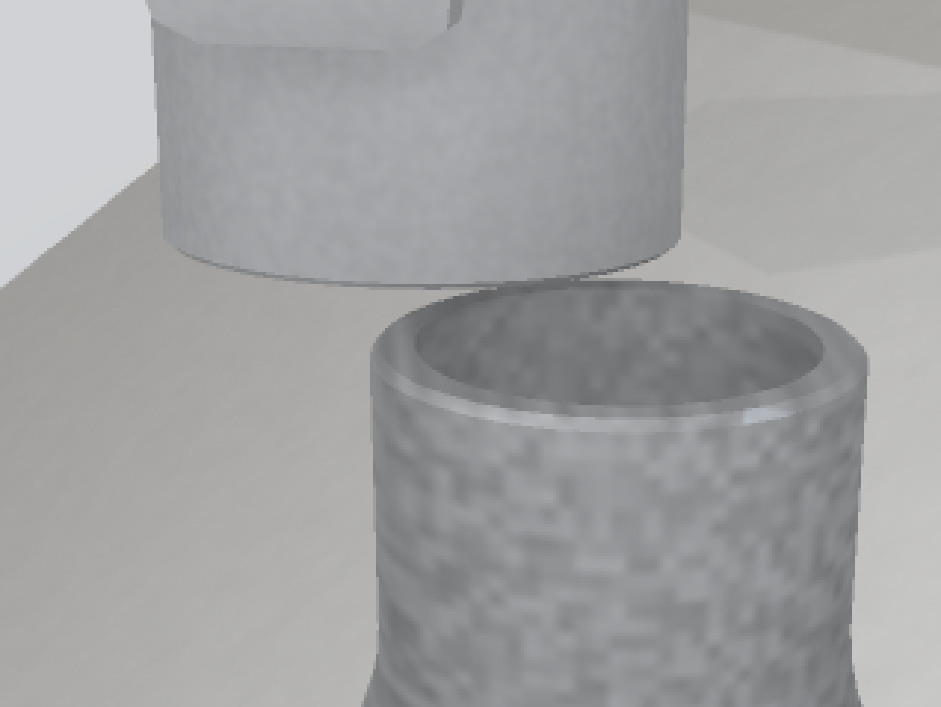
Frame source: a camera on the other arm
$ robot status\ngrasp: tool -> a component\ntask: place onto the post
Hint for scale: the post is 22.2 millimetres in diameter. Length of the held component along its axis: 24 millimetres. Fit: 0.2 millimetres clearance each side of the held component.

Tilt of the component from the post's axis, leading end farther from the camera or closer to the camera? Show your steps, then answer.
If it were straight, the component would be seen about 76° from end-on
It's seen about 79° from end-on
Its back end leans 79 - 76 = 3° farther from the camera, so its leading end points closer to the camera
So: Closer

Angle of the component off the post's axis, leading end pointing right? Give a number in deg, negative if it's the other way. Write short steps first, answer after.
Leading end at (423, 233)
10 mm back along its center line: (421, 28)
If it were straight, that would be at (419, 29)
The difference has a component of 2.0 px right
At about 20.72 px/mm, that's 2.0 / 20.72 = 0.1 mm
Its back end leans asin(0.1 / 10) = 1° that way, so its leading end points left
So: -1

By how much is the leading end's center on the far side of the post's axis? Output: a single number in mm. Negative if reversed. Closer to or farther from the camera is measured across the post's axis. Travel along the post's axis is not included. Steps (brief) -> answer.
Leading end at (423, 233), post at (619, 342)
Gap along the axis ≈ 1.3 mm
Pushed straight on, it lands at (424, 259)
Its miss has a component of 81.9 px farther from the camera
Scale that way ≈ 5.69 px/mm
Offset = 81.9 / 5.69 = 14.4 mm
So: 14.4

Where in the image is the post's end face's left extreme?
(380, 341)

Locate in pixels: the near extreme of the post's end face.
(631, 418)

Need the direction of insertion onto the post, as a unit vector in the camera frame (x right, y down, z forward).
[-0.01, 0.91, 0.41]

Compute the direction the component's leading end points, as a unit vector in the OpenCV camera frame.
[-0.02, 0.93, 0.36]

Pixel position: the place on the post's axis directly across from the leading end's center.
(619, 313)
